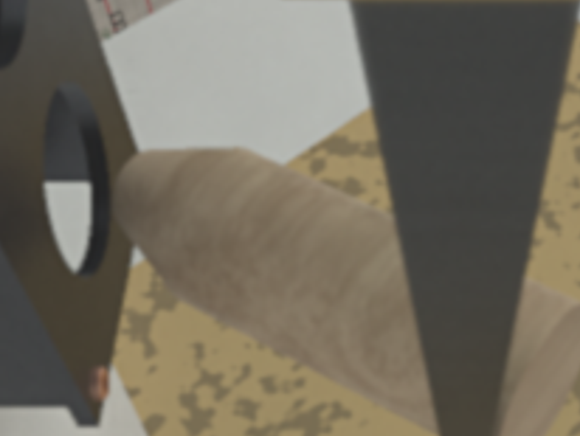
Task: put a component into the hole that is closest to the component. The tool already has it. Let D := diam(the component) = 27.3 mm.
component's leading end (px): [143, 191]
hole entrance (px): [80, 181]
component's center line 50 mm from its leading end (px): [386, 310]
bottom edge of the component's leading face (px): [135, 231]
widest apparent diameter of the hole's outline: 197 px
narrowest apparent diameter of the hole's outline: 64 px
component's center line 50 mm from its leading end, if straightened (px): [438, 191]
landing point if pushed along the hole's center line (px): [87, 191]

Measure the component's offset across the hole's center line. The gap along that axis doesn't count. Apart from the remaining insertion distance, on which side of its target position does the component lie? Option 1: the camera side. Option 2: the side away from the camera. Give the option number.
2

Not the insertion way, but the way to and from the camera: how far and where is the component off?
3.1 mm too far from the camera

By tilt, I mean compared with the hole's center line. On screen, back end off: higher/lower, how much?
Lower, 21°

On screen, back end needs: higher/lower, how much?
Higher, 21°

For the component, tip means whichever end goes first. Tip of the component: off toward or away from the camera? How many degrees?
Away, 25°
